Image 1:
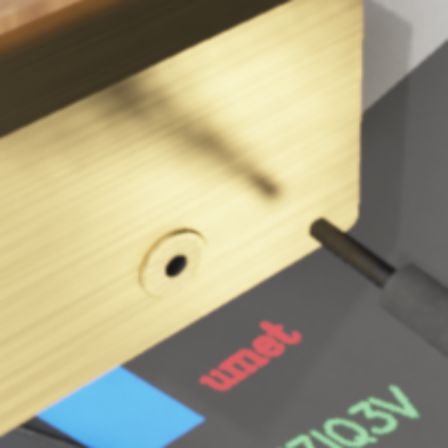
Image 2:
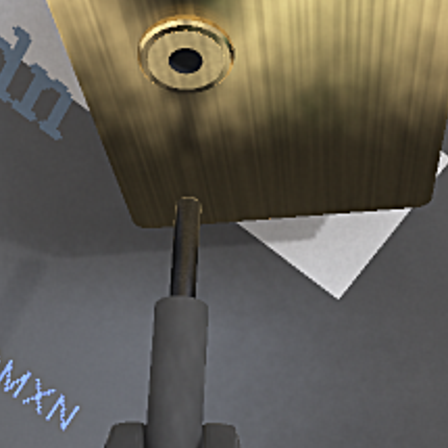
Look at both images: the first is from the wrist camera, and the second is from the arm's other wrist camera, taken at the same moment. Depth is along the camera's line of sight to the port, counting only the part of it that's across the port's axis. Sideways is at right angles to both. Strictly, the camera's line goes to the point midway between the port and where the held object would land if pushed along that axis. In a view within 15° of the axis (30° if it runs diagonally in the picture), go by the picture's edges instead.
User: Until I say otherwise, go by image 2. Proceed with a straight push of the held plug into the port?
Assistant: Not yet. Tilt the held plug's tail end 2.3° to the right and 3.8° toward the viewer, pivoting on its leading end. Shift the held plug 0.8 mm to the left and 24.9 mm toward the viewer. Then slide it straight in.
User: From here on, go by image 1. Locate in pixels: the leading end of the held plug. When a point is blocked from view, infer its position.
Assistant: [314, 225]
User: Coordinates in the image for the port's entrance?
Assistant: [176, 265]
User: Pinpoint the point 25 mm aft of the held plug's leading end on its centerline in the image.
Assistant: [434, 312]
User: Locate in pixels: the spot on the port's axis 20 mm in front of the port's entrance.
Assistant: [255, 341]
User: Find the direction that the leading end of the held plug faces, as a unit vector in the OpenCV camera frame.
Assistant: [-0.60, -0.51, 0.62]
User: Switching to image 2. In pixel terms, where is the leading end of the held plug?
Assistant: [188, 201]
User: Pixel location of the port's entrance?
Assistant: [185, 61]
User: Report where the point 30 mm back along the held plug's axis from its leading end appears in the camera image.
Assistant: [177, 382]
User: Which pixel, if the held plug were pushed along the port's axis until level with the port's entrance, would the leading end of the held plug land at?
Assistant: [188, 179]
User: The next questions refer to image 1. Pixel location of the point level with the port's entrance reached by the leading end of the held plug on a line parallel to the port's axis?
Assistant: [298, 212]
